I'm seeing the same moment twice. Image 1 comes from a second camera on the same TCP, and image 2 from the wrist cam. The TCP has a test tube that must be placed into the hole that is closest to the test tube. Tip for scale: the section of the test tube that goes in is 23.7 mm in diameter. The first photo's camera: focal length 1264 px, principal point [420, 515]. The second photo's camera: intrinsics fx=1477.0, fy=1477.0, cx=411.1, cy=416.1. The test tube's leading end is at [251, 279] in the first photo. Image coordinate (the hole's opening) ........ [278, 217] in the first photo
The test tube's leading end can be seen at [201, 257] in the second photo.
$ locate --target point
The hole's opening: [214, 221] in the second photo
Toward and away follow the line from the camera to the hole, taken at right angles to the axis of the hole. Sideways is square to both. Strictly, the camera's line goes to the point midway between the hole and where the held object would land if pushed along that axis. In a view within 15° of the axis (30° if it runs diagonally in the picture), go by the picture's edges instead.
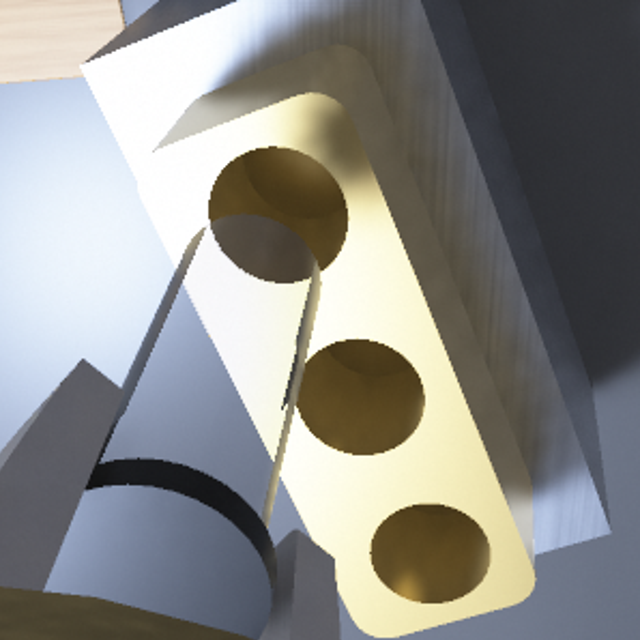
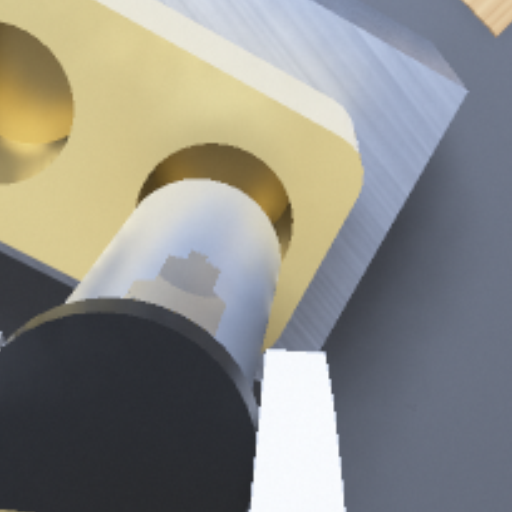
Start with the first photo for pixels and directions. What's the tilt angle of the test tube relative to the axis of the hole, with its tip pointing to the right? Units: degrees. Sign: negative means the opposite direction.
-2
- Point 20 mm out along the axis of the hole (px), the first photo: [260, 255]
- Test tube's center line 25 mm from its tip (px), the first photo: [228, 349]
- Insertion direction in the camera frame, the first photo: [0.06, -0.53, 0.84]
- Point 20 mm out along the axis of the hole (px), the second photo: [207, 251]
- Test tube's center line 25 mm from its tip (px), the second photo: [181, 300]
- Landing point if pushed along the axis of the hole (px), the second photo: [210, 215]
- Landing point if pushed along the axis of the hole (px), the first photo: [276, 223]

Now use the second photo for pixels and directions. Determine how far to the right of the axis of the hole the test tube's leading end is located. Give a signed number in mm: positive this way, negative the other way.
-0.5

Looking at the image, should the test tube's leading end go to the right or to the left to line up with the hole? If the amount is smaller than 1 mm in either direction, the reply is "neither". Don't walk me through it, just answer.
neither
